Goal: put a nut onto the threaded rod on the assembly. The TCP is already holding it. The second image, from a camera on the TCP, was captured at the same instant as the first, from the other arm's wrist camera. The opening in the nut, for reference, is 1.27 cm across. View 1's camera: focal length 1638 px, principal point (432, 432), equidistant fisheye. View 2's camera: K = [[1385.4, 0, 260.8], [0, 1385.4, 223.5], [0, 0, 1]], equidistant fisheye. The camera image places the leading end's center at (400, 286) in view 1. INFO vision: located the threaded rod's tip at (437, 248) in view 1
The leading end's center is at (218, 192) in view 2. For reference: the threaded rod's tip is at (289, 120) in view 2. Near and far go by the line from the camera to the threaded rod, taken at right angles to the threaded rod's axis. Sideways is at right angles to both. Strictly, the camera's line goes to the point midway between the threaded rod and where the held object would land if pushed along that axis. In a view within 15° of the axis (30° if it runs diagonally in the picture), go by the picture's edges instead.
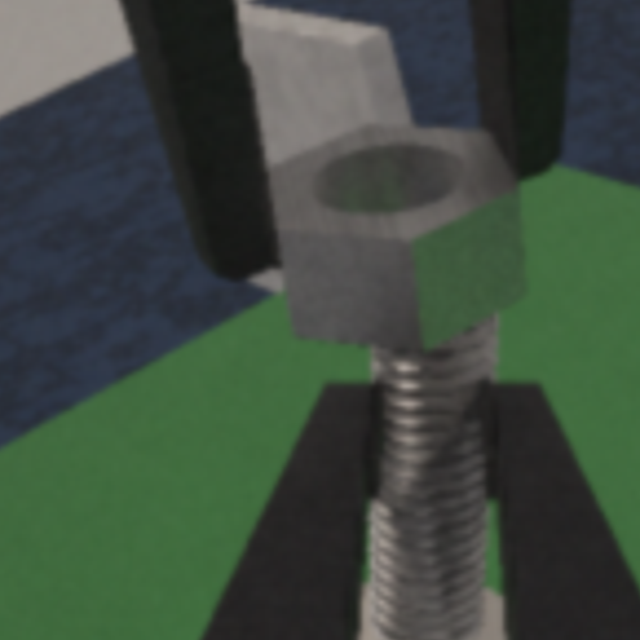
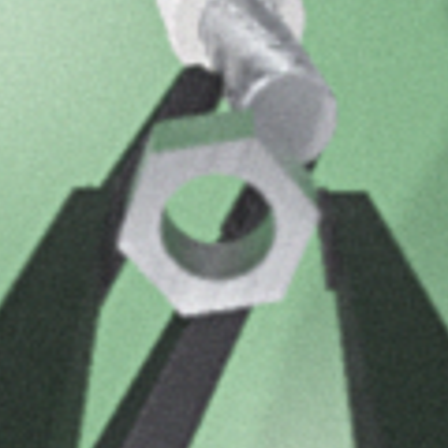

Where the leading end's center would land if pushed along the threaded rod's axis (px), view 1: (400, 303)
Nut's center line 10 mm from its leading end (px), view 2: (217, 228)
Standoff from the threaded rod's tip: 1.6 mm
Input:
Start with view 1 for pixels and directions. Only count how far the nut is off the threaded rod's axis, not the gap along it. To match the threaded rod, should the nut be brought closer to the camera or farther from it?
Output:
Farther
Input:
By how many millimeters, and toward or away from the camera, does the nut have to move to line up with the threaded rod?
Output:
11.0 mm away from the camera.
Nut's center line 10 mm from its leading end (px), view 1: (387, 179)
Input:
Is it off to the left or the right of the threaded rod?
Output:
left
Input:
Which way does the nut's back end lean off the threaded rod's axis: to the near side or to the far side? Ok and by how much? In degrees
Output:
Near side, 3.9°
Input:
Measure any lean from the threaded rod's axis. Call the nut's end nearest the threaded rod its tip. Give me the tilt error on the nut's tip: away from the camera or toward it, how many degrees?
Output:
Away from the camera, 3.9°
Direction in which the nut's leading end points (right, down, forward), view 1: [0.09, 0.81, 0.58]
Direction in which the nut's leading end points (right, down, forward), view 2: [-0.02, -0.40, 0.92]
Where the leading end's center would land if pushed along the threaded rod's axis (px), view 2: (216, 187)
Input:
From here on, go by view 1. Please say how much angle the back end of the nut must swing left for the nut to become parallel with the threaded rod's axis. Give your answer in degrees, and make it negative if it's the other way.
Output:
-6.7
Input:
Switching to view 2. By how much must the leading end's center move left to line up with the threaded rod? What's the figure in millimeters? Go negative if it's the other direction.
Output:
-10.7
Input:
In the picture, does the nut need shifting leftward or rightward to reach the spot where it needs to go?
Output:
It needs shifting rightward.
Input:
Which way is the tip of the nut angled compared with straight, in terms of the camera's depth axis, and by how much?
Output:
Away from the camera, 3.1°
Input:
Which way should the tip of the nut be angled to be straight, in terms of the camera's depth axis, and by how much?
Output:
Toward the camera, 3.1°
